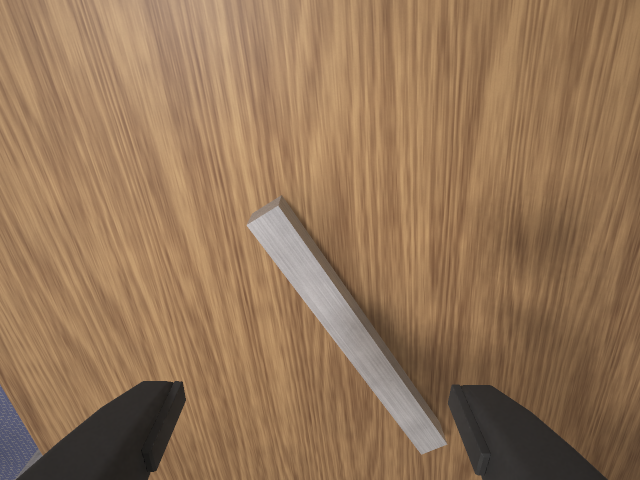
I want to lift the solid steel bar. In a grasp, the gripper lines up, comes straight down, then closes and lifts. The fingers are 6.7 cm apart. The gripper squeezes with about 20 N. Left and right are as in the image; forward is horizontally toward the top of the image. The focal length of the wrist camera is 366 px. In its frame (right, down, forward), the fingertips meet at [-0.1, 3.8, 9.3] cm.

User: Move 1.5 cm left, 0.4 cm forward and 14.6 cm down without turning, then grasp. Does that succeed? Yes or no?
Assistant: No
